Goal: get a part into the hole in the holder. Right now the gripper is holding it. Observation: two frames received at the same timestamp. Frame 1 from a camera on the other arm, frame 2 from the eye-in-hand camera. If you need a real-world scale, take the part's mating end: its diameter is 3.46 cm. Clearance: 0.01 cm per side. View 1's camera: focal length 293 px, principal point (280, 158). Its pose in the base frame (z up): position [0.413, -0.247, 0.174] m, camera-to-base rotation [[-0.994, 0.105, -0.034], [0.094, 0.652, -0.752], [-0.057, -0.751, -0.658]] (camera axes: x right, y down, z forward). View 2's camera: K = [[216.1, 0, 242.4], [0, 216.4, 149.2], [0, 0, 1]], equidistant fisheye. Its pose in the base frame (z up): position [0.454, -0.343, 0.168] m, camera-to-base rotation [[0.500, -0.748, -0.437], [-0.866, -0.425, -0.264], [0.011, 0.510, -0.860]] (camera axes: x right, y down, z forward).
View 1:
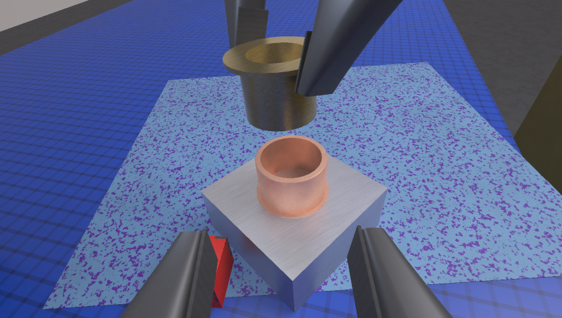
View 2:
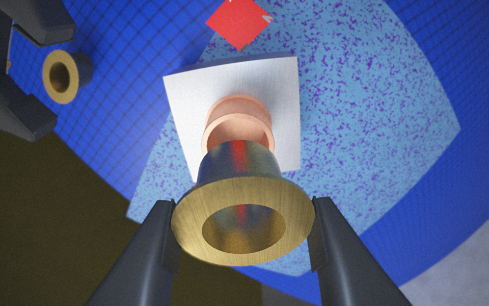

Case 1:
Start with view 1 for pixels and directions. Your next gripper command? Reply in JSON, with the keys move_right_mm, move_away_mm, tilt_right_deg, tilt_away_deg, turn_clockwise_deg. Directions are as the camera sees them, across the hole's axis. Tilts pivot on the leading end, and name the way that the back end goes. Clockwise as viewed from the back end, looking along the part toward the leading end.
{"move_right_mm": 3.7, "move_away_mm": 1.5, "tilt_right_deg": 1, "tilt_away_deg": -3, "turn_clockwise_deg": 0}
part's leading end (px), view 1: (281, 112)
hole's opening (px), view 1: (290, 156)
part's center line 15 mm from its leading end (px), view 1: (279, 83)
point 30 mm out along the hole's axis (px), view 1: (288, 110)
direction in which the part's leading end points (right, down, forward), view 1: [0.08, 0.79, 0.61]
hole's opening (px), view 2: (237, 147)
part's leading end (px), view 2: (239, 175)
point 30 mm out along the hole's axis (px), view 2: (237, 182)
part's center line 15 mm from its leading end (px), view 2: (241, 201)
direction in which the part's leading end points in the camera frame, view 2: [-0.07, -0.53, 0.85]
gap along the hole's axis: 30.2 mm
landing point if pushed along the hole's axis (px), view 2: (239, 141)
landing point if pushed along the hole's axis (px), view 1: (284, 158)
